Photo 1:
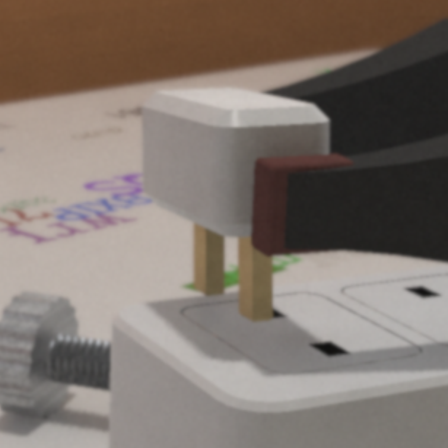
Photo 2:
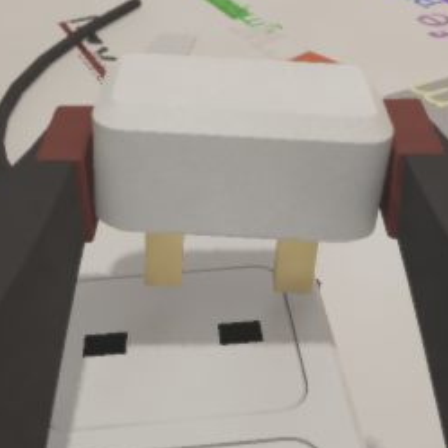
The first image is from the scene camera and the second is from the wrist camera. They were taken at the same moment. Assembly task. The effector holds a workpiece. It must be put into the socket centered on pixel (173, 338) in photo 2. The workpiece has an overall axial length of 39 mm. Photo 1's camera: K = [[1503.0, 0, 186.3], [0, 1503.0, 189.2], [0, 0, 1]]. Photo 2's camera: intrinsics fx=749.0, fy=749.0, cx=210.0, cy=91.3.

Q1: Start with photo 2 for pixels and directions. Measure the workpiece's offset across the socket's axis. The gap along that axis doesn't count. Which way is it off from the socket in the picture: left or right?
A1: Right
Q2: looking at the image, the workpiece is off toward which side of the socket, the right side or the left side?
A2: the right side
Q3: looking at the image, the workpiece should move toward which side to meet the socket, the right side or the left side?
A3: the left side
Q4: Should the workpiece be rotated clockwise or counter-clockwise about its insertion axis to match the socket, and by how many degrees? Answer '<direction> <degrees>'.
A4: counter-clockwise 6
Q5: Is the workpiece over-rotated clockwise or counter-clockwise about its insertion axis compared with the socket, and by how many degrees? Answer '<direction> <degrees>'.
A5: clockwise 6
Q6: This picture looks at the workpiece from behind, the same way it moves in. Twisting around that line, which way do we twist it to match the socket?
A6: Counterclockwise.
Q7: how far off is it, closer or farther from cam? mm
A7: farther, 8.8 mm
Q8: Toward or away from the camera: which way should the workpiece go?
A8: Toward the camera
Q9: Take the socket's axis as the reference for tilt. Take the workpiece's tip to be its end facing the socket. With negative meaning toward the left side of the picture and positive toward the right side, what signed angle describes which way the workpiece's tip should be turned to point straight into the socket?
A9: +5°
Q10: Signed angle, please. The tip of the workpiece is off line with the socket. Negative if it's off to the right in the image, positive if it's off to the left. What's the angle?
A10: 5°
